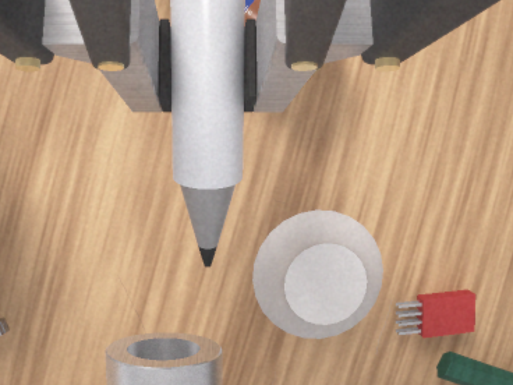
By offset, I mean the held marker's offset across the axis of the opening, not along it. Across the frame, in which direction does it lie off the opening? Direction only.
right

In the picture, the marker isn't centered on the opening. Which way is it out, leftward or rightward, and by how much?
Rightward, 12.4 mm

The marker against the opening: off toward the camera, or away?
away

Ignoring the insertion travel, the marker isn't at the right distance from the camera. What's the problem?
It's too far from the camera.

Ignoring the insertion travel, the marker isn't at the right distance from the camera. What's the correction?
Bring it closer to the camera.

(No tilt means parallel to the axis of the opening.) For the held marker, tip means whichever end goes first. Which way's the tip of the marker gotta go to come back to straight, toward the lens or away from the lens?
Toward
